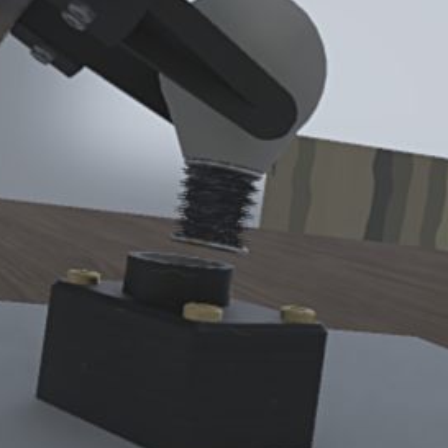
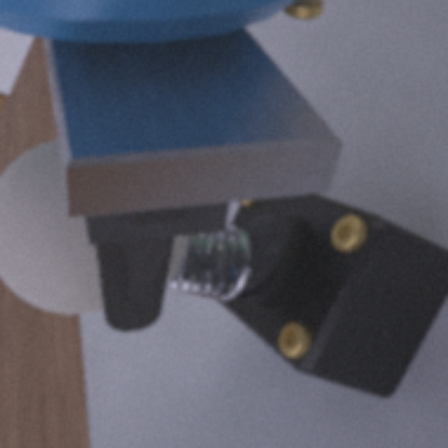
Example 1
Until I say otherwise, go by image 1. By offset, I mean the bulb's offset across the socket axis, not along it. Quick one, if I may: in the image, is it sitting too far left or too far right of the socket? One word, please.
right

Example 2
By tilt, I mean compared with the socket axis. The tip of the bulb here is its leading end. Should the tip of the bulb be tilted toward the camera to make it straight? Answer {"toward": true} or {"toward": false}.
{"toward": false}

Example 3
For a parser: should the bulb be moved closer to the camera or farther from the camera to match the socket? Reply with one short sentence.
It should be moved closer to the camera.

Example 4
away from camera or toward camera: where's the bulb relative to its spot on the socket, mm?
away from camera, 1.8 mm

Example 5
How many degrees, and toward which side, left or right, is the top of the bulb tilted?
3 degrees, right

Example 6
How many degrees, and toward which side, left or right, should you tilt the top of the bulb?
3 degrees, left
